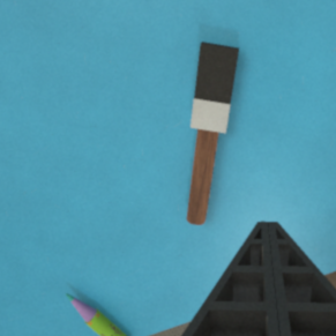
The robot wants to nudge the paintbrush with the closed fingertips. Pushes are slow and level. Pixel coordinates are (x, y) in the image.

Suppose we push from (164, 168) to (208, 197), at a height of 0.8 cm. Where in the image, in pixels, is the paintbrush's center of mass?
(208, 132)

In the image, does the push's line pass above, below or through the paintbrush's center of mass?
Below it

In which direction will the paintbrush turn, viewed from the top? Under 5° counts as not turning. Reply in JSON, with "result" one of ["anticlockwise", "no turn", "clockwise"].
{"result": "anticlockwise"}
